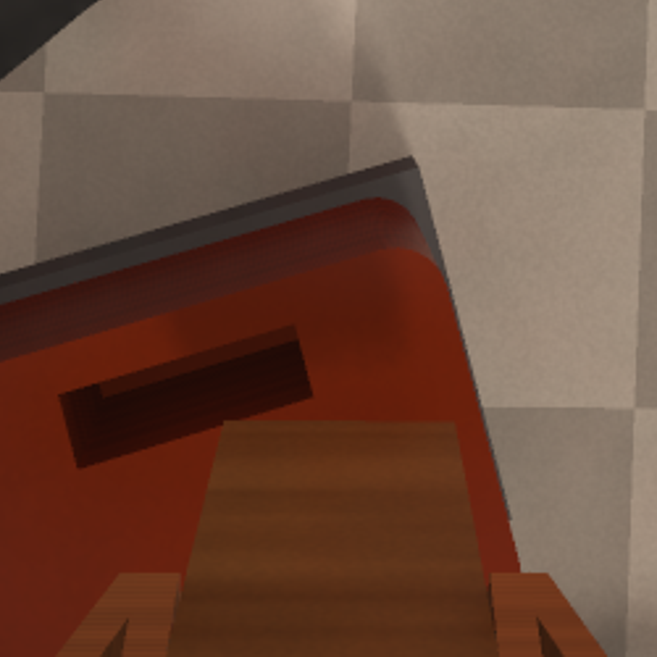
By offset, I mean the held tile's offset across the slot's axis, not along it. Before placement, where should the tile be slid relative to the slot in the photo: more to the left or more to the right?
It should be slid more to the left.
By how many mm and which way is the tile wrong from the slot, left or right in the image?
16.8 mm right
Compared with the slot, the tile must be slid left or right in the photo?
Left
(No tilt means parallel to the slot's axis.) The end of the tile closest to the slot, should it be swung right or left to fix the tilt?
It should be swung left.
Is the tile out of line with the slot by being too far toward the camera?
No
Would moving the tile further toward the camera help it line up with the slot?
Yes
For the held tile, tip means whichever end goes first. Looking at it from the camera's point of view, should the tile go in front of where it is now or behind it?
front
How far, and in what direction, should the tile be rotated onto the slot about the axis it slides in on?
16 degrees counterclockwise
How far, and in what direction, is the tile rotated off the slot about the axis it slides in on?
16 degrees clockwise
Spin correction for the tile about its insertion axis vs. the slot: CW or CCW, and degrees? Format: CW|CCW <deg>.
CCW 16
